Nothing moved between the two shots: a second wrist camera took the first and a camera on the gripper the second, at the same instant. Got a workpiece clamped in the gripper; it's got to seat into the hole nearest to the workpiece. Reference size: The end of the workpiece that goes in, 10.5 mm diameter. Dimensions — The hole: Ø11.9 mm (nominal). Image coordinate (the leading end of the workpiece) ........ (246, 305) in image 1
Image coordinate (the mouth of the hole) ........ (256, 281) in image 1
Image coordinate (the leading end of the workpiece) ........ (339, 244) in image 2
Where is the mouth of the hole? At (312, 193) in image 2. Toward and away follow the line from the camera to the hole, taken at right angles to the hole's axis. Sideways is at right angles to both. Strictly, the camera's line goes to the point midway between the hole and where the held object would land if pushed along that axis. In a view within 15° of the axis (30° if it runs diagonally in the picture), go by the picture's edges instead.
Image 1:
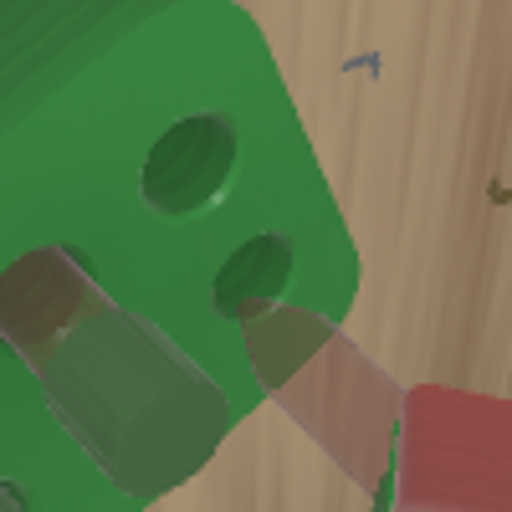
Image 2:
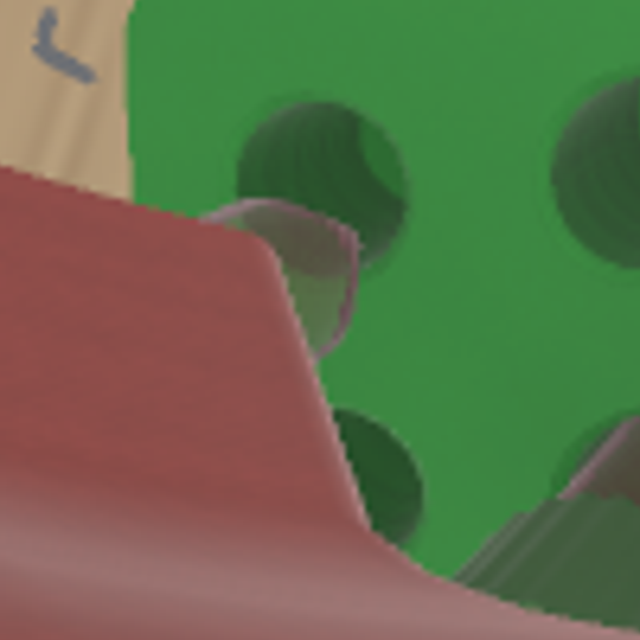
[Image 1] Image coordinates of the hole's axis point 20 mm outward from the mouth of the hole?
(366, 376)
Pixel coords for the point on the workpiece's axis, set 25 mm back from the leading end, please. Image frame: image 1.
(382, 438)
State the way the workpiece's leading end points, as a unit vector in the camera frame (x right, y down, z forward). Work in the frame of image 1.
[-0.65, -0.59, 0.47]
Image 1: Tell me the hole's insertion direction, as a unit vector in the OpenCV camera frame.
[-0.68, -0.57, 0.47]
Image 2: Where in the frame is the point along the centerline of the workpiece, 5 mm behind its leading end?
(302, 265)
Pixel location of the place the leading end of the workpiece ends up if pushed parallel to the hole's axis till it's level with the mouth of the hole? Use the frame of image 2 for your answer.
(365, 229)
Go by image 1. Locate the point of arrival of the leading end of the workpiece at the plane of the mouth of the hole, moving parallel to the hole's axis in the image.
(228, 289)
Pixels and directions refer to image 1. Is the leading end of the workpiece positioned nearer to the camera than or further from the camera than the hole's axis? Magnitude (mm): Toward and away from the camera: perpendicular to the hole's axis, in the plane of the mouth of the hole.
nearer, 3.1 mm
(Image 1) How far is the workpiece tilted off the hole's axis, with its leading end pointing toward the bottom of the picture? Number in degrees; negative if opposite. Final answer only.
-2
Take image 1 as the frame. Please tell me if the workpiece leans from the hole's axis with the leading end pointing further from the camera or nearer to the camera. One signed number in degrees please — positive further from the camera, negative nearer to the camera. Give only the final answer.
0
